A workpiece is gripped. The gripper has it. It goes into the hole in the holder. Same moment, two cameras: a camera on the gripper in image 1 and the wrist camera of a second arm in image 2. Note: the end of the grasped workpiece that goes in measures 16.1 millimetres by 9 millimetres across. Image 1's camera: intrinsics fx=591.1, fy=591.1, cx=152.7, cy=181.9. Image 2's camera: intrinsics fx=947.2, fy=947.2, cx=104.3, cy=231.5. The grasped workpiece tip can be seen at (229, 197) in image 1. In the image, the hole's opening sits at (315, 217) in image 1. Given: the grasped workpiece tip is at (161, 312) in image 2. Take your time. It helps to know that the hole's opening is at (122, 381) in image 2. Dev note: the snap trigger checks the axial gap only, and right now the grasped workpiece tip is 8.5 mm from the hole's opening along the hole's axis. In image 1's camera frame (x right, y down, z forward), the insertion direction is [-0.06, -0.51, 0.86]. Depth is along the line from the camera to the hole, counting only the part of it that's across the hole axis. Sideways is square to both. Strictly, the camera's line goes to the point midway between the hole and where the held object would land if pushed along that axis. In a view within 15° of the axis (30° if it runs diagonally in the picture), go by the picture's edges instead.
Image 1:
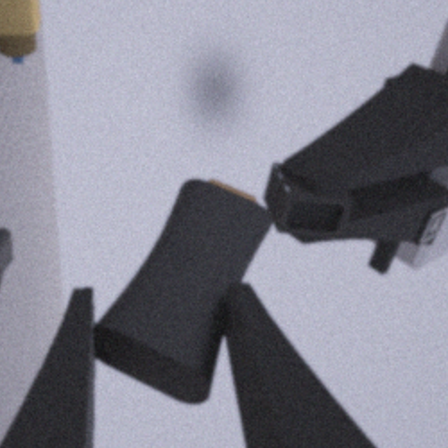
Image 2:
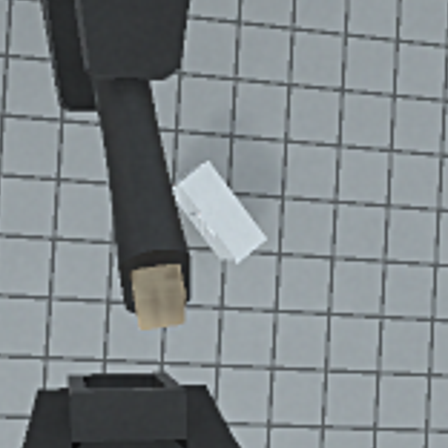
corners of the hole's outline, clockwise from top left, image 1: (293, 200), (345, 205), (336, 232), (284, 228)
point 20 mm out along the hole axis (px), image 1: (334, 253)
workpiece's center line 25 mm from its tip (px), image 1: (206, 246)
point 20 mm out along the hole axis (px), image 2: (119, 244)
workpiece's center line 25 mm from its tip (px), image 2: (140, 193)
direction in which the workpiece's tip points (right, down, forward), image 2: [0.14, 0.88, -0.45]
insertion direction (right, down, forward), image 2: [0.02, 1.00, -0.05]
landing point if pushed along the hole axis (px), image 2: (162, 360)
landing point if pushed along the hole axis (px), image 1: (225, 183)
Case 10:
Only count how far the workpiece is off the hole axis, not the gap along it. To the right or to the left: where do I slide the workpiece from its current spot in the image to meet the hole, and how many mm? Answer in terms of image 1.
To the right, 22.3 mm
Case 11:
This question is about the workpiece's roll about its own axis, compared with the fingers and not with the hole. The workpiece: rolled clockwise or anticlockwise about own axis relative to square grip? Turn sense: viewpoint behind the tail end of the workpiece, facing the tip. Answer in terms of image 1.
clockwise
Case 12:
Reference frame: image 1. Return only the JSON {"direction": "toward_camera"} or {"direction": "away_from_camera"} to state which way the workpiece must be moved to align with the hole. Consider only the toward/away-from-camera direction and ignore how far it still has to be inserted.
{"direction": "away_from_camera"}
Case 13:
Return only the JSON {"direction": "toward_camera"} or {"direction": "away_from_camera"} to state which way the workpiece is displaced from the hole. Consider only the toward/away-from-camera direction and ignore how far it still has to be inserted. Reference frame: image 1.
{"direction": "toward_camera"}
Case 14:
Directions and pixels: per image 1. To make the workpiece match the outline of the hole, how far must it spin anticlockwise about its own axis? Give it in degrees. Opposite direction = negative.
6
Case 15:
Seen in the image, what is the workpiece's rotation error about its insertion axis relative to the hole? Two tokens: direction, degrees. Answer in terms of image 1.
clockwise 6
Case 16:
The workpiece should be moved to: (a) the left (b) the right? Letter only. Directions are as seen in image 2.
a
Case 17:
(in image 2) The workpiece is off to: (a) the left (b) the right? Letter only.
b
